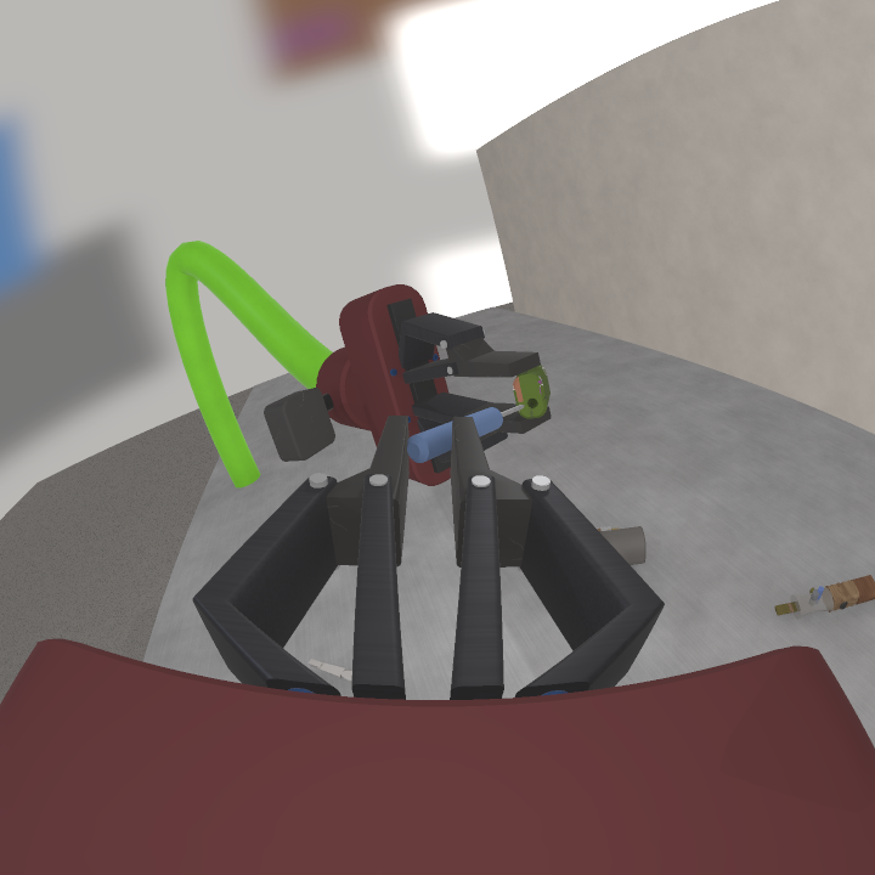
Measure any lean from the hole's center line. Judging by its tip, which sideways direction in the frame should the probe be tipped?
Left
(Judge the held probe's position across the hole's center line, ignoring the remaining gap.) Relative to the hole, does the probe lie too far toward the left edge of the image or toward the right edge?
It lies too far toward the left edge.
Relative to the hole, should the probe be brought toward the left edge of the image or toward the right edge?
It should be brought toward the right edge.
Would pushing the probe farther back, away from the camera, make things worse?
No
